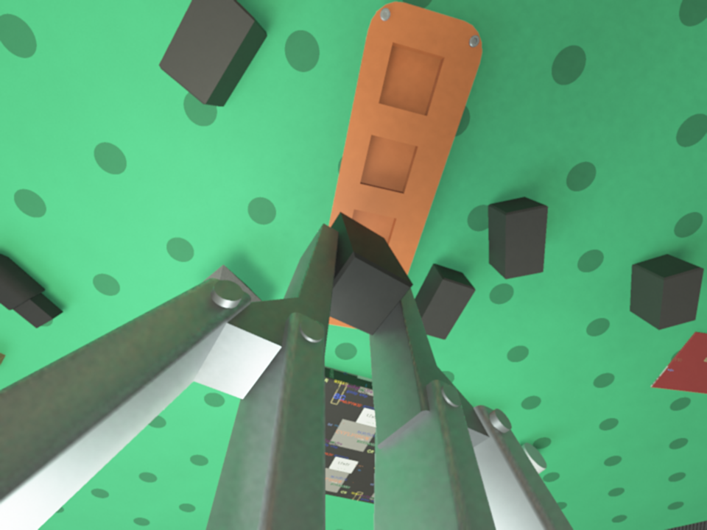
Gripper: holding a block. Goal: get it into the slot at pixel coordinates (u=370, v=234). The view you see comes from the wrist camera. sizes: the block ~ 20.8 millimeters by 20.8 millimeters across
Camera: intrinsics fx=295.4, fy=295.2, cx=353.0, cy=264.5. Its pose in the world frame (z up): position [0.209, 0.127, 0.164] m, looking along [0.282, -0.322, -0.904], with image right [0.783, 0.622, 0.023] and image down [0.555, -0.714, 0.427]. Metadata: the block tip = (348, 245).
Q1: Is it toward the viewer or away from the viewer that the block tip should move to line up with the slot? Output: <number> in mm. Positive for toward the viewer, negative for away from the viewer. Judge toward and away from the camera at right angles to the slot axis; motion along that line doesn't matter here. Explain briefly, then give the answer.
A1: Tip at (348, 245), slot at (370, 234)
Gap along the axis ≈ 40.3 mm
Pushed straight in, it lands at (347, 217)
Its miss has a component of 19.8 px toward the viewer
Scale that way ≈ 1.81 px/mm
Offset = 19.8 / 1.81 = 10.9 mm
=> -10.9
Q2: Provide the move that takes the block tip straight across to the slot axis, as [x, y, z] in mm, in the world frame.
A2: [15.3, 0.0, 0.0]
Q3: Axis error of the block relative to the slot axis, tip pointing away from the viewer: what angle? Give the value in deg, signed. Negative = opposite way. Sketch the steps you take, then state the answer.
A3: If it were straight, the block would be seen about 22° from end-on
It's seen about 24° from end-on
Its rear end leans 24 - 22 = 2° away from the viewer, so its tip points toward the viewer
=> -2
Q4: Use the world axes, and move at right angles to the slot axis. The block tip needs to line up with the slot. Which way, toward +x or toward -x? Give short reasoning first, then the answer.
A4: Move to the right ≈ 10.6 mm, along [0.70, 0.72, 0.00]
Move away from the viewer ≈ 10.9 mm, along [0.72, -0.70, 0.00]
x: 10.6 × 0.7 + 10.9 × 0.72 = 15.3 mm
=> +x
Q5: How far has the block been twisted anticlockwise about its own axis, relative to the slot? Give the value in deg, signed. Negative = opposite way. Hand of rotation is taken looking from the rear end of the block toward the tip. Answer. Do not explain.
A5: -20
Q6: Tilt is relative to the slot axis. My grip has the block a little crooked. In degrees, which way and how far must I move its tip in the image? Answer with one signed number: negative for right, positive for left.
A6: -6°
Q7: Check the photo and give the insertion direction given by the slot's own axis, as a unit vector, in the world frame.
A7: [0.00, 0.00, -1.00]
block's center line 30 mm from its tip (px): (359, 283)
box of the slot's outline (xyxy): [344, 209, 396, 257]
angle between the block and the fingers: 9°
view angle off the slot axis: 20°
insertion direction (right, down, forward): [-0.02, -0.43, 0.90]
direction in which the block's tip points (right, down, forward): [-0.13, -0.44, 0.89]
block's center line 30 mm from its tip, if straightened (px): (348, 281)
